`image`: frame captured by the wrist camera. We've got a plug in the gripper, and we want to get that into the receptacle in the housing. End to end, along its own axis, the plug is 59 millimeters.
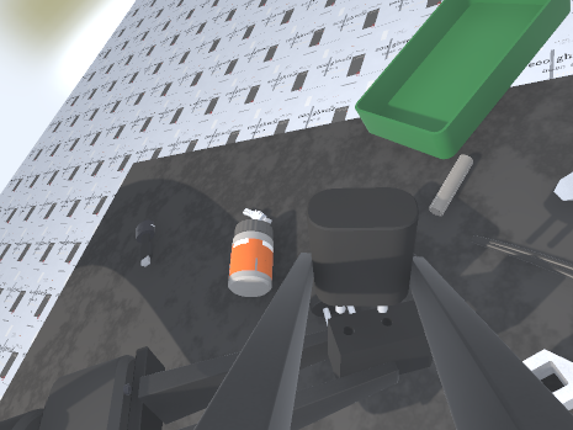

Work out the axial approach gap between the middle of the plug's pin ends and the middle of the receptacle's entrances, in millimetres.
7
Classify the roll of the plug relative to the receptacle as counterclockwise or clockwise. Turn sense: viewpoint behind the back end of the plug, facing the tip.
clockwise
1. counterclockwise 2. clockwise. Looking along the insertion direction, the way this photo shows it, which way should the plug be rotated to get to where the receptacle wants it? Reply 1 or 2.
1
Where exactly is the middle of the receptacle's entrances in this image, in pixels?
(368, 326)
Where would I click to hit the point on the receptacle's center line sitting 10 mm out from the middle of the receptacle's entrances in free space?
(369, 311)
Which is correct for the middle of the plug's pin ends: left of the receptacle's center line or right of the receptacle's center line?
left
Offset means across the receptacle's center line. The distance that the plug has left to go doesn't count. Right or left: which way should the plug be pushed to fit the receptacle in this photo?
It should be pushed to the right.
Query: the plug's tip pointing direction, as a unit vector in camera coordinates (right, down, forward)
[0.03, 0.72, 0.70]
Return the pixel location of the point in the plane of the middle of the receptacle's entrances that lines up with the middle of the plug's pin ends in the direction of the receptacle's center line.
(360, 320)
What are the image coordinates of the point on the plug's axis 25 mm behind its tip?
(361, 272)
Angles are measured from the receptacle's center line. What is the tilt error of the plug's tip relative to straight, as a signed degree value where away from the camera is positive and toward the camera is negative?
+5.2°
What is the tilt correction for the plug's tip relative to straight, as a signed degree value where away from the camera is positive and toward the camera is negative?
-5.2°
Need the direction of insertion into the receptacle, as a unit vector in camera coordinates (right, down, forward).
[-0.01, 0.77, 0.63]
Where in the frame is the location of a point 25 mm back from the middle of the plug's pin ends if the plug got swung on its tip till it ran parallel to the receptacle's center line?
(364, 269)
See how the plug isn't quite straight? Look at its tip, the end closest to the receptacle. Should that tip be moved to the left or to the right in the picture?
Left
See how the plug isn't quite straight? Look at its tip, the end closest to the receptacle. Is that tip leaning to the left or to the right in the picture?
Right
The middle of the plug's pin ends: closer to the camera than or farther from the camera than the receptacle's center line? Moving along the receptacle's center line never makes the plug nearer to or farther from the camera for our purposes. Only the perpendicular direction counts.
farther
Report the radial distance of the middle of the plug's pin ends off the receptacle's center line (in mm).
5
